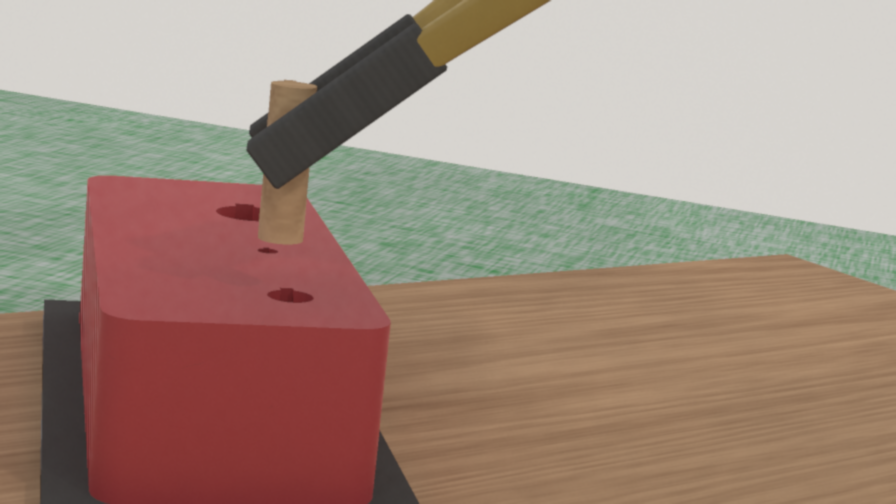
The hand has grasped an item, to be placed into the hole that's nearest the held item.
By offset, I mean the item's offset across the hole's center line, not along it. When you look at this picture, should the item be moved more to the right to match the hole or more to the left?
right

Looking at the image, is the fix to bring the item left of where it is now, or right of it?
The fix is to bring it right.

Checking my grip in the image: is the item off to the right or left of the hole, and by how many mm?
Left, 3 mm
